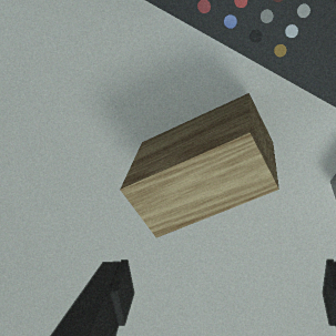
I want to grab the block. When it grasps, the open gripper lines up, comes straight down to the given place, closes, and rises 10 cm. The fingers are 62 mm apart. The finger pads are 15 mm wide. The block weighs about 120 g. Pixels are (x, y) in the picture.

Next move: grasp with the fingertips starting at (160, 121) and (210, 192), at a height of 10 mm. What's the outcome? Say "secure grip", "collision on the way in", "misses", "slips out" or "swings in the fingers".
secure grip
